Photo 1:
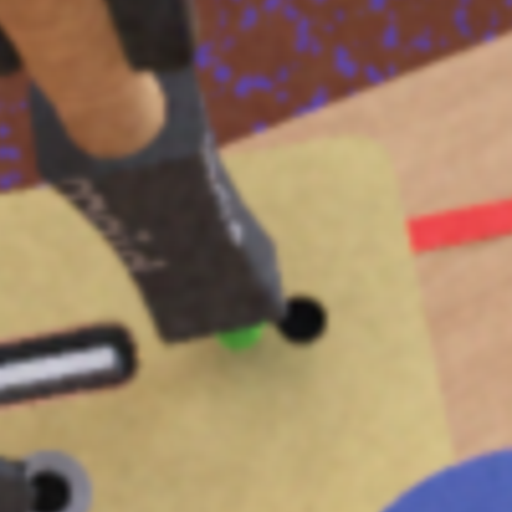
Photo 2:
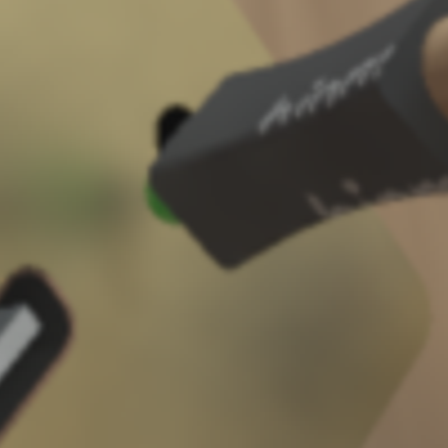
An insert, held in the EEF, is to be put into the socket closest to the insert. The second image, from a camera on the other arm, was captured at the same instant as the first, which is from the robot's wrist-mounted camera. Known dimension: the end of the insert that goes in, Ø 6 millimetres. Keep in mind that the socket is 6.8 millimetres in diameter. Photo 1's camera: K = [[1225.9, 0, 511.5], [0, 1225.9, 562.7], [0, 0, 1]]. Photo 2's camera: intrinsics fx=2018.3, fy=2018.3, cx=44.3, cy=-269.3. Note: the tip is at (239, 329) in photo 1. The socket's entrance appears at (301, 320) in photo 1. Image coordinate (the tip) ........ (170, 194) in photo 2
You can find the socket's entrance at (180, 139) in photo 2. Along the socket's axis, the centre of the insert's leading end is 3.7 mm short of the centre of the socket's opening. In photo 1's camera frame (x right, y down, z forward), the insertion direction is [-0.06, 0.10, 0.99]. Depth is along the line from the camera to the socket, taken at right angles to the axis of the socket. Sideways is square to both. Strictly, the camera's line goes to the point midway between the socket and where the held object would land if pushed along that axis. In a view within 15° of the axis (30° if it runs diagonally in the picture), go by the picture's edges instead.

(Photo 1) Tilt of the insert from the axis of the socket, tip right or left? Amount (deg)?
right, 1 deg

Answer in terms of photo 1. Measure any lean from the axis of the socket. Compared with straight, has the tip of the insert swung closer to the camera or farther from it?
closer
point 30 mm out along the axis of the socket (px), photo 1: (268, 233)
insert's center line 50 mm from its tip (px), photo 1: (88, 65)
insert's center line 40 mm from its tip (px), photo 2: (442, 85)
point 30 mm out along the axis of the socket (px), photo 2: (415, 93)
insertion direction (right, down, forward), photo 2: [-0.61, 0.28, 0.74]
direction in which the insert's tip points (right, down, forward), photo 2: [-0.47, 0.39, 0.79]
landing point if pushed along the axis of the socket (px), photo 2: (144, 198)
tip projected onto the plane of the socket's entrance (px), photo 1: (244, 337)
